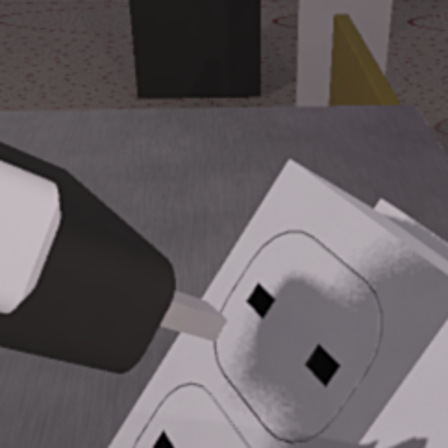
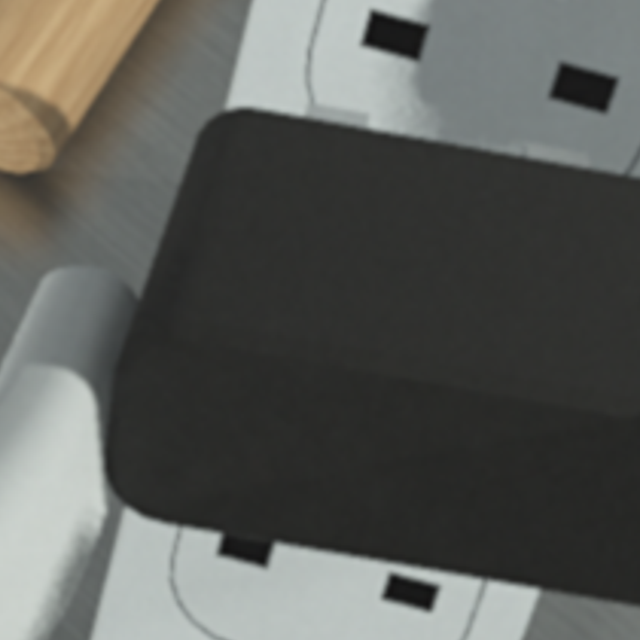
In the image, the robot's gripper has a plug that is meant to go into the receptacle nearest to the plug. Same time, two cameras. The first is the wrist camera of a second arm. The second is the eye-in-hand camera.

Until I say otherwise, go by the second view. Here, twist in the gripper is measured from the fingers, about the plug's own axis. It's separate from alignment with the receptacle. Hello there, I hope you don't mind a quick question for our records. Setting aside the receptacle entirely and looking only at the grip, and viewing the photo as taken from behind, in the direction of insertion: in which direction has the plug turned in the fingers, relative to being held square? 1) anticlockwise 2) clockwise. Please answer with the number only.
2
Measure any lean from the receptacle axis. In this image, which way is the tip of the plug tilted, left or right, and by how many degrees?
Left, 2 degrees
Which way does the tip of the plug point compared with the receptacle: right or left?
Left
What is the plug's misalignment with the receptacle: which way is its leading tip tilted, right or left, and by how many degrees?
Left, 2 degrees
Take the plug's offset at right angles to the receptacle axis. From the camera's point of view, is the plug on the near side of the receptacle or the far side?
The far side.
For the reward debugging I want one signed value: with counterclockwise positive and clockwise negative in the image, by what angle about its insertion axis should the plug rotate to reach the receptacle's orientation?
-5°
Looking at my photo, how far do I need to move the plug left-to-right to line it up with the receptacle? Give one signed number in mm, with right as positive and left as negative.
+4 mm
